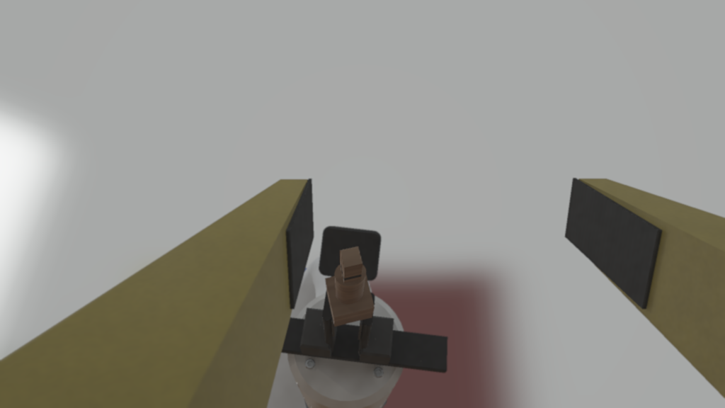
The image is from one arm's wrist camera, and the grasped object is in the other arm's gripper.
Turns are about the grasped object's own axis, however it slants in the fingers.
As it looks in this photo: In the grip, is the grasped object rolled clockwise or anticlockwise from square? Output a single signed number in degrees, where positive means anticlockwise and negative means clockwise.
21

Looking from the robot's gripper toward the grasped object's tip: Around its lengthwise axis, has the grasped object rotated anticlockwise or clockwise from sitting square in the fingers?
Clockwise

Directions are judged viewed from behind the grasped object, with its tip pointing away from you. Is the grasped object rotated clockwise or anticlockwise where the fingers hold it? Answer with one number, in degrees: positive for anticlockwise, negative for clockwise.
-21

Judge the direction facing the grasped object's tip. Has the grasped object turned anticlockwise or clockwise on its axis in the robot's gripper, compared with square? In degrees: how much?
Anticlockwise, 21°
